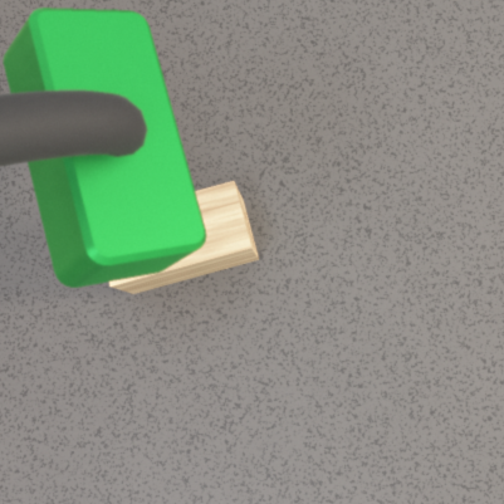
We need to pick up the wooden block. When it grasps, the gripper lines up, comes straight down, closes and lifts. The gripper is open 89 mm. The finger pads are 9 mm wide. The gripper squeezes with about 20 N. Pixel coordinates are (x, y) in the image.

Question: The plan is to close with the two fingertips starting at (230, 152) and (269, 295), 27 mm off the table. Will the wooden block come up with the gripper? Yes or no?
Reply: Yes
